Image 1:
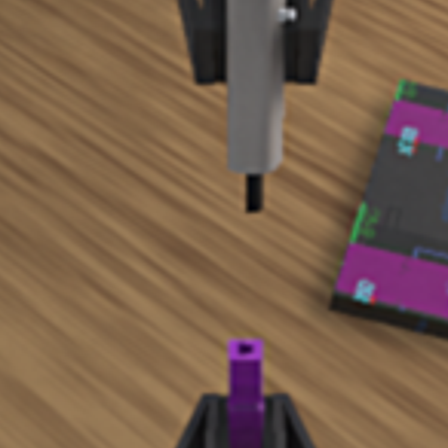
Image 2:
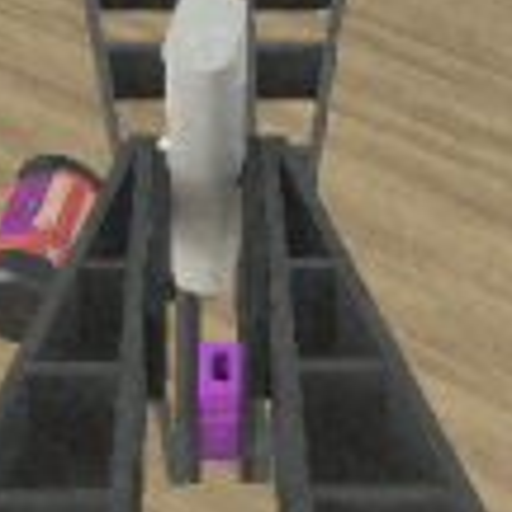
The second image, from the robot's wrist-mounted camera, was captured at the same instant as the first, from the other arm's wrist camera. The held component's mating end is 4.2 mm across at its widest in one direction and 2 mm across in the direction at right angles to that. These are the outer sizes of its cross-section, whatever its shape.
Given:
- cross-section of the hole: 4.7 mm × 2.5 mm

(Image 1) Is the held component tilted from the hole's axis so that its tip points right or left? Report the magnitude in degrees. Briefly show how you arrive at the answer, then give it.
Tip at (255, 209)
20 mm back along its center line: (255, 70)
If it were straight, that would be at (255, 70)
The difference has a component of 0.0 px left
At about 7.19 px/mm, that's 0.0 / 7.19 = 0.0 mm
Its tail end leans asin(0.0 / 20) = 0° that way
=> 0 deg
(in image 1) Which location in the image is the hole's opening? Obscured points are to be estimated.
(245, 349)
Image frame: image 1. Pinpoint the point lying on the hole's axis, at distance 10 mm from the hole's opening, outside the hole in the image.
(245, 289)
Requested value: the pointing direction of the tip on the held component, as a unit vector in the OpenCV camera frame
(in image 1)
[0.00, 0.88, 0.47]
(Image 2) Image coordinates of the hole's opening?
(219, 366)
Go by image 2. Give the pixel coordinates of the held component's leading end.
(208, 284)
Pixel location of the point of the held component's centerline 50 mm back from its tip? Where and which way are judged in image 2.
(206, 35)
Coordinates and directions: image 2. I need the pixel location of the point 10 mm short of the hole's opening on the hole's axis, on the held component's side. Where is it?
(219, 332)
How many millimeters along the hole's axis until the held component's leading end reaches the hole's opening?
22.6 mm
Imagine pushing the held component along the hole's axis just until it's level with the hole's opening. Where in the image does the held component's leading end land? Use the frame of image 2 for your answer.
(208, 366)
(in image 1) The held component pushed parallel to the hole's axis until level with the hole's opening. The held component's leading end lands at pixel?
(254, 349)
